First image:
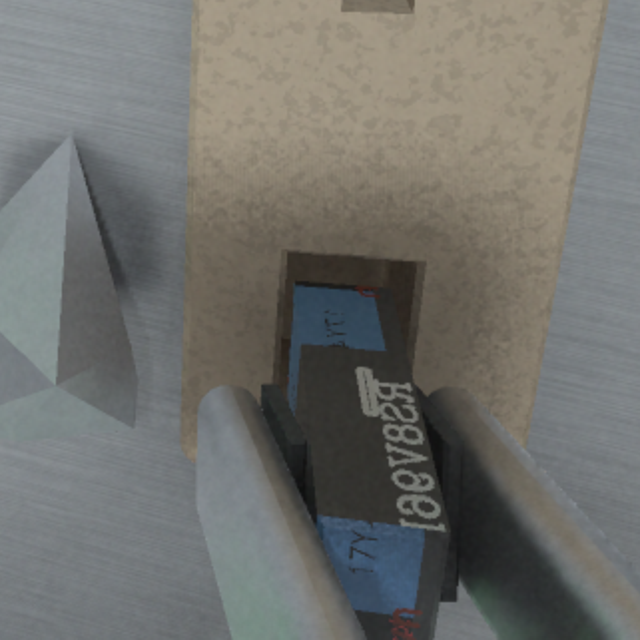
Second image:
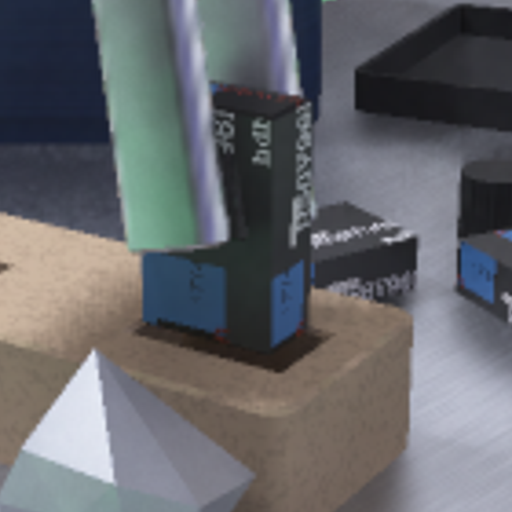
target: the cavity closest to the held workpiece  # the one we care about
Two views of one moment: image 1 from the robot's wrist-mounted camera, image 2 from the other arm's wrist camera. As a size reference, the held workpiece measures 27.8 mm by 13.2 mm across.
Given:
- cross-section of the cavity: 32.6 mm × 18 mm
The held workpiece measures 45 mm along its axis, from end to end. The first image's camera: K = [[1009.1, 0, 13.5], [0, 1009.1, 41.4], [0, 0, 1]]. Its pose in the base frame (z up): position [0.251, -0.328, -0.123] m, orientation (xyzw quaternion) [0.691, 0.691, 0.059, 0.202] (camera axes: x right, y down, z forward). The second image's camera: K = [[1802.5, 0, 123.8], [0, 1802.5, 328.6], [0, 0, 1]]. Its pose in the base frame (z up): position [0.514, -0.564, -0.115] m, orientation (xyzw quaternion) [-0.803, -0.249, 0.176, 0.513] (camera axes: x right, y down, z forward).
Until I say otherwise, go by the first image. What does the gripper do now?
It's lined up and straight, so push it straight in.
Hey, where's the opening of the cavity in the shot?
(343, 353)
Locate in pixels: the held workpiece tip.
(334, 360)
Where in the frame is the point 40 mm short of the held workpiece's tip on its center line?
(366, 590)
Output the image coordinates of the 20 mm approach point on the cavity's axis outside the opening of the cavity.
(358, 451)
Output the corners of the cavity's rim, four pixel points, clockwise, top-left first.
(287, 255), (418, 265), (395, 446), (275, 432)
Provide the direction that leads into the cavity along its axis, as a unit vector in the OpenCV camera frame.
[0.20, -0.36, 0.91]
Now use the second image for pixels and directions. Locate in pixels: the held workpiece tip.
(225, 328)
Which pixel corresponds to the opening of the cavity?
(228, 332)
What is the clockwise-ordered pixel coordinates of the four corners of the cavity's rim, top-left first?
(128, 329), (181, 297), (329, 334), (278, 370)
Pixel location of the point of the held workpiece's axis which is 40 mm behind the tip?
(224, 119)
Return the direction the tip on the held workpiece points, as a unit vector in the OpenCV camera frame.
[0.03, 0.91, 0.41]
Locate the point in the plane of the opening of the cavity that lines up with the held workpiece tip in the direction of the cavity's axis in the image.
(225, 335)
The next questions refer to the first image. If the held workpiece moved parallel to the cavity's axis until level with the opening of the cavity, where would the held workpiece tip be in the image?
(333, 354)
